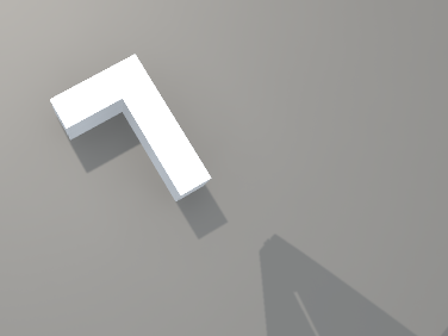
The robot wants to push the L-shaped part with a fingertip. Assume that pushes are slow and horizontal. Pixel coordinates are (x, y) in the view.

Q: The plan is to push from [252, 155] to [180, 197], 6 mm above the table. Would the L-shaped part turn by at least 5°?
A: Yes
